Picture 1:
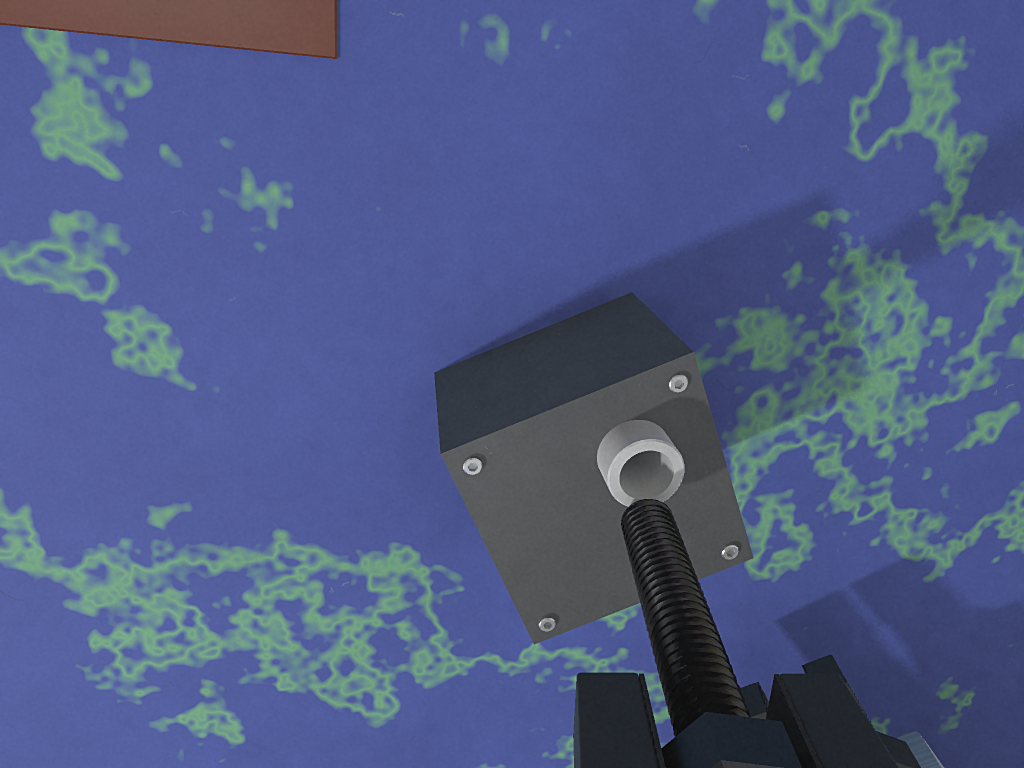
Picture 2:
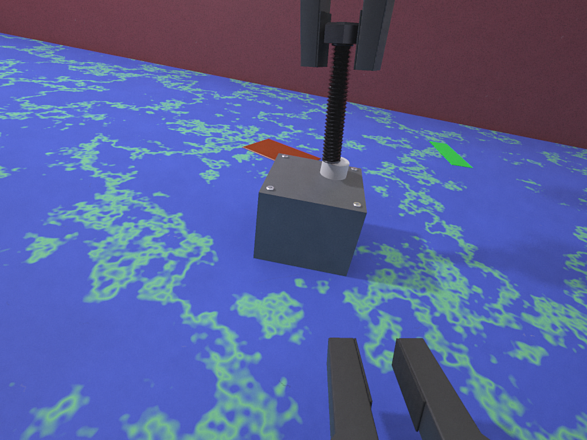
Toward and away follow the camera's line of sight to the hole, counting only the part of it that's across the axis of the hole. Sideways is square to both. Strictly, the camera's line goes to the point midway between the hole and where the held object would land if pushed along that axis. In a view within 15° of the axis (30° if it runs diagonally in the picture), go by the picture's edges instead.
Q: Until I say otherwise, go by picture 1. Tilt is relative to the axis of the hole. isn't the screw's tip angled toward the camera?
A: no

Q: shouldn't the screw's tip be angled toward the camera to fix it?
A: yes

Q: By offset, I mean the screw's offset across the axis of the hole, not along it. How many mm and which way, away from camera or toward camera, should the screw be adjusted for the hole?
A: 8.7 mm toward the camera.

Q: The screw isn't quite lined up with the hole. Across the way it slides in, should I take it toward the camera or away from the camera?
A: toward

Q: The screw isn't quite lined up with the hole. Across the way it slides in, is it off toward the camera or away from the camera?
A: away

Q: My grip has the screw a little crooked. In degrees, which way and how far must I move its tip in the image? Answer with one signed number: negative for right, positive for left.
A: 5.9°

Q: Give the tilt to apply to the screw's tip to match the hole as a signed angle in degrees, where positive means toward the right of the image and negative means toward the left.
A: -5.9°

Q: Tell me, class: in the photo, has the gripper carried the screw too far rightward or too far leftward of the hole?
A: It has carried it too far leftward.
